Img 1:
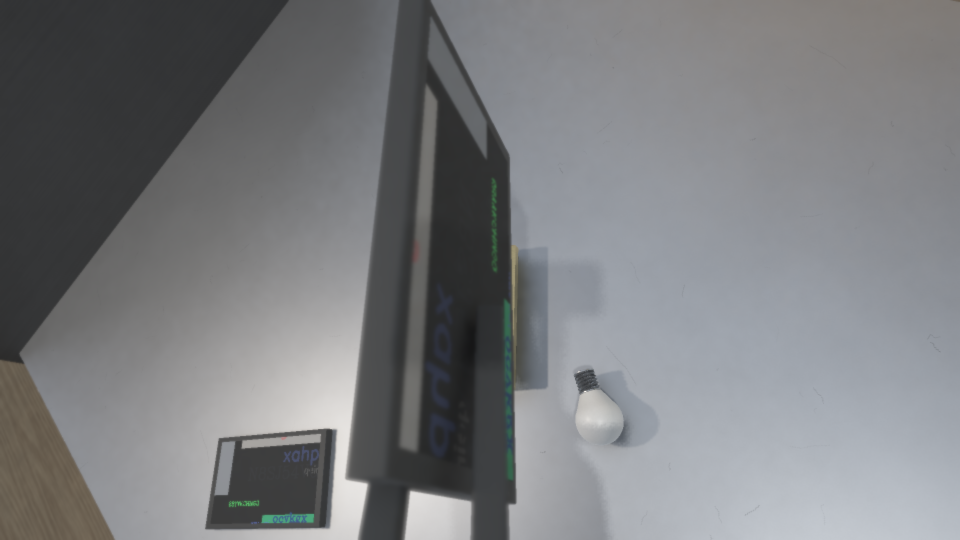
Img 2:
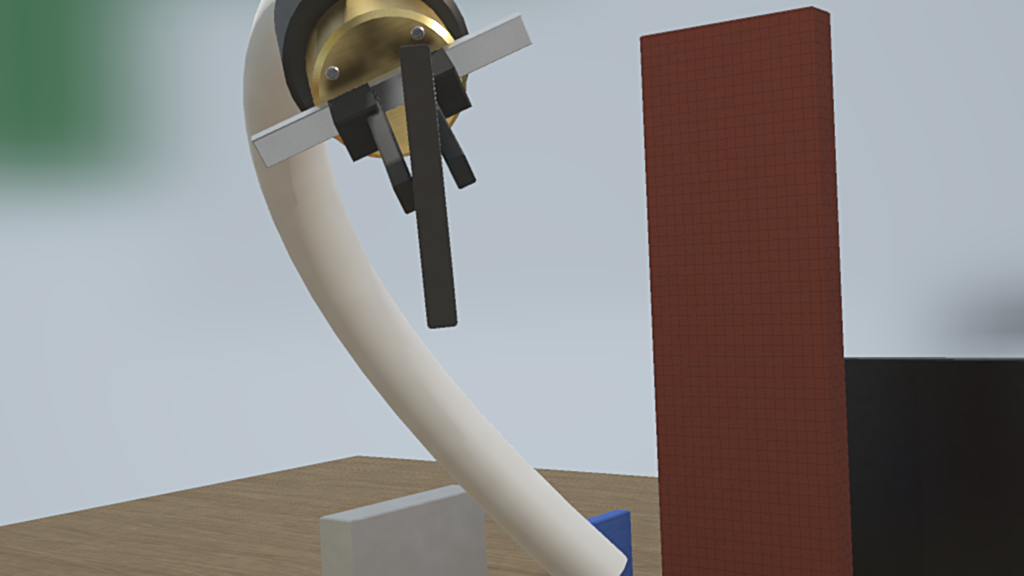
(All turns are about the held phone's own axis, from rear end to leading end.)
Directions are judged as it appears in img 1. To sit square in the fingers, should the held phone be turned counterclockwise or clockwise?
Clockwise

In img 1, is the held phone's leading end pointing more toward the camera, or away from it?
Away

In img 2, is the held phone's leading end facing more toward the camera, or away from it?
Toward
